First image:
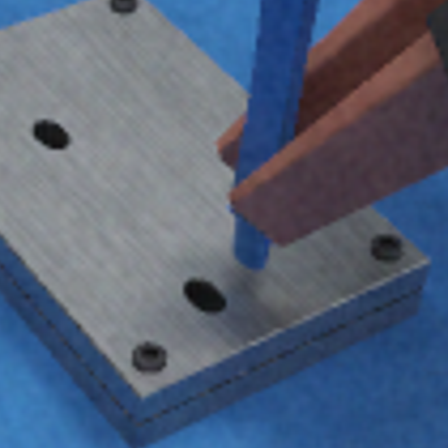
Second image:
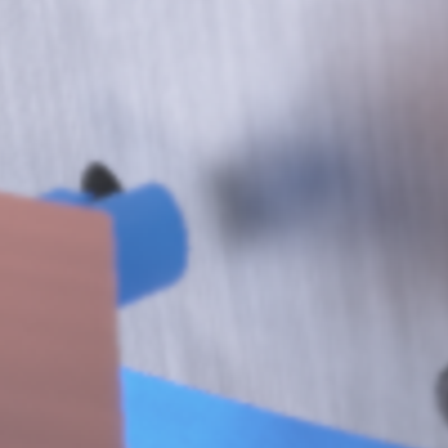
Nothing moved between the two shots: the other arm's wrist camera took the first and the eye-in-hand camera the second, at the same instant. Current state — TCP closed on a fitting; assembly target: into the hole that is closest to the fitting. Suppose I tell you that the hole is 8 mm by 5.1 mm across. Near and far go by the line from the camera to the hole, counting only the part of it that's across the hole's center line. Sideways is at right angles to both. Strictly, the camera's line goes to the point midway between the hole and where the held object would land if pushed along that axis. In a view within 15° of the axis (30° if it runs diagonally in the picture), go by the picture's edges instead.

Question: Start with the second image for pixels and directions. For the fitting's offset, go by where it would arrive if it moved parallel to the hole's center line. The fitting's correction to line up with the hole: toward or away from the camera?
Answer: Away
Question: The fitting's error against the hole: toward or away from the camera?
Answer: Toward
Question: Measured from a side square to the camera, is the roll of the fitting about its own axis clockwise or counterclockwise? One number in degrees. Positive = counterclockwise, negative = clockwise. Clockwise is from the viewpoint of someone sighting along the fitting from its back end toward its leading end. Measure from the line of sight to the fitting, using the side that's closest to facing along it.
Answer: -26
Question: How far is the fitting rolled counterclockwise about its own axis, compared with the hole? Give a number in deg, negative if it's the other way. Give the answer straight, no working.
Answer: -3
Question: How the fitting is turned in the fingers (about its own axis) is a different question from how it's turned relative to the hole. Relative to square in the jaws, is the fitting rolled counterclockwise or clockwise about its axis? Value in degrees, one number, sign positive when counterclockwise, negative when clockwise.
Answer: 25
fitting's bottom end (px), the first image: (248, 256)
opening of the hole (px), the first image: (204, 296)
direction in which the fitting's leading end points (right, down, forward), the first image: [-0.07, 0.73, 0.68]
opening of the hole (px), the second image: (107, 218)
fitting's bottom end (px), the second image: (165, 232)
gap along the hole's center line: 3.0 mm
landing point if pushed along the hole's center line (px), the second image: (197, 219)
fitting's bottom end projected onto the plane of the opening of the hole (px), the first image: (246, 269)
